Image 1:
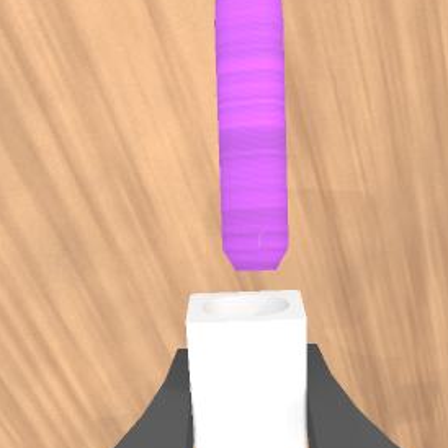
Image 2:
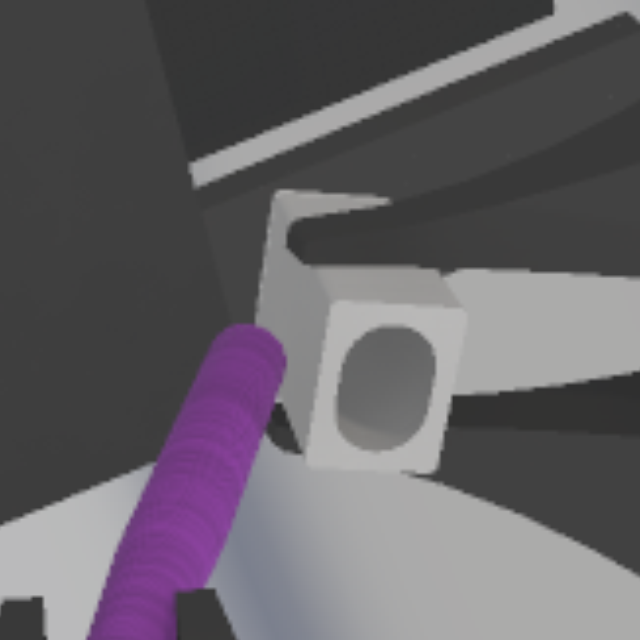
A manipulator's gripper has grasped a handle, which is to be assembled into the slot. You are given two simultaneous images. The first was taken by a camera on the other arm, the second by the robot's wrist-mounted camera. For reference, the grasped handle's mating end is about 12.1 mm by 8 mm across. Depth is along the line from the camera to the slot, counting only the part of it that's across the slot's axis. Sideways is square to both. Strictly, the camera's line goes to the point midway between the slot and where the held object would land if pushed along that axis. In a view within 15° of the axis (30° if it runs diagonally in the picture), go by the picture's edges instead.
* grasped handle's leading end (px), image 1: (256, 271)
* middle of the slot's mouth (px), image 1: (245, 305)
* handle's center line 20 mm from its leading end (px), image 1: (252, 158)
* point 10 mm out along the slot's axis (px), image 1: (243, 246)
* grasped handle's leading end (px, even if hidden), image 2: (244, 365)
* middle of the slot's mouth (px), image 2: (385, 389)
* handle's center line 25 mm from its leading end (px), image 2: (205, 460)
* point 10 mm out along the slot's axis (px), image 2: (405, 428)
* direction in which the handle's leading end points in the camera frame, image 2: [0.20, -0.48, 0.85]
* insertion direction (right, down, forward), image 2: [-0.08, -0.52, 0.85]
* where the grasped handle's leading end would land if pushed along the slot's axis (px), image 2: (242, 361)
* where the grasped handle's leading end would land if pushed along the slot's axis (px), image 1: (256, 277)
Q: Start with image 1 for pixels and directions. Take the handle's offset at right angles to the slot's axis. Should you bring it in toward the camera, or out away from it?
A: In toward the camera
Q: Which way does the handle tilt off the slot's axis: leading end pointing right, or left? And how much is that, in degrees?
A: 0°
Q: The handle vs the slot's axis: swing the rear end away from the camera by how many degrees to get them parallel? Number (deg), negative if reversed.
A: -17
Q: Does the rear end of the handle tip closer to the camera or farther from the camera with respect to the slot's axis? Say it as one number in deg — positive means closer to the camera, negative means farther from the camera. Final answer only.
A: -17
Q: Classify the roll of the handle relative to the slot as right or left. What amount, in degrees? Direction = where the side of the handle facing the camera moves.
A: 17° left
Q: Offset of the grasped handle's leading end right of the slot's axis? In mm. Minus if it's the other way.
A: 2.0
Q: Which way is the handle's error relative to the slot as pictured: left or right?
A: Right
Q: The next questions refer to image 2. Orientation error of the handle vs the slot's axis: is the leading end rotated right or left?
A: right
